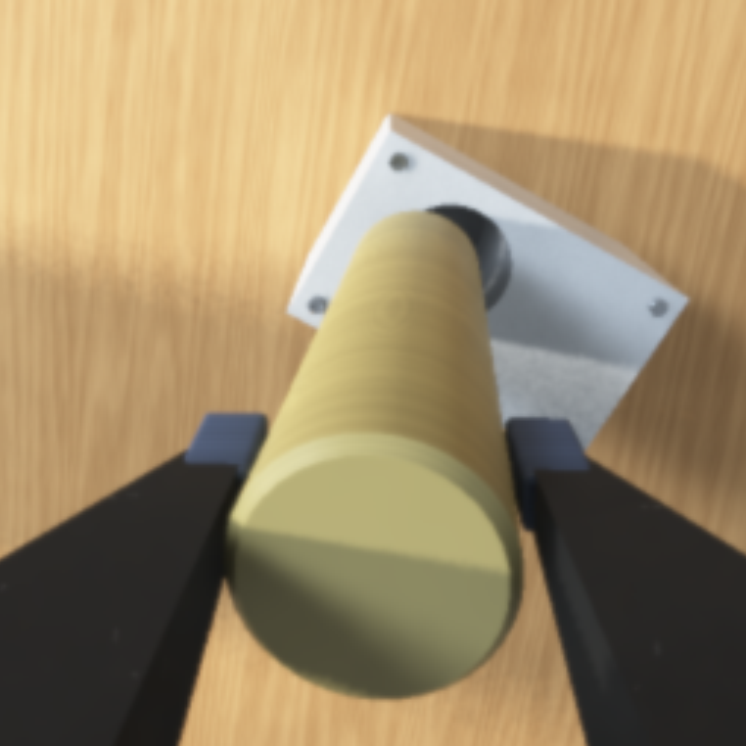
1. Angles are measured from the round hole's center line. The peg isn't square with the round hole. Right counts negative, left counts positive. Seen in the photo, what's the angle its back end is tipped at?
4°

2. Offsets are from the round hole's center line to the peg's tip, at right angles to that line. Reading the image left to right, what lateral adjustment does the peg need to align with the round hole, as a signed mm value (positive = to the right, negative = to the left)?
+8.3 mm

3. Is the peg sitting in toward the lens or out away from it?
in

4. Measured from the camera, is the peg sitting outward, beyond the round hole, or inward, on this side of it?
Inward

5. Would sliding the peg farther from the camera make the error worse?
No
